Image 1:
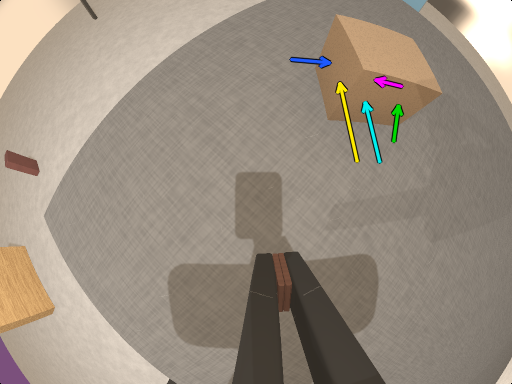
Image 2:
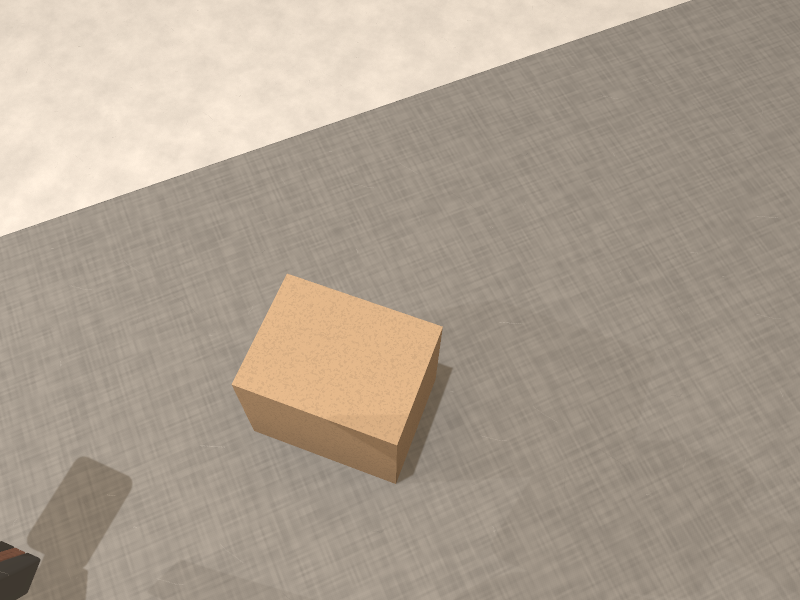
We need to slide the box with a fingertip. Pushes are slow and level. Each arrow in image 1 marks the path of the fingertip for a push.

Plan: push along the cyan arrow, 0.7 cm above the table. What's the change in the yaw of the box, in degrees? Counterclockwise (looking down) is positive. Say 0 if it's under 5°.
0
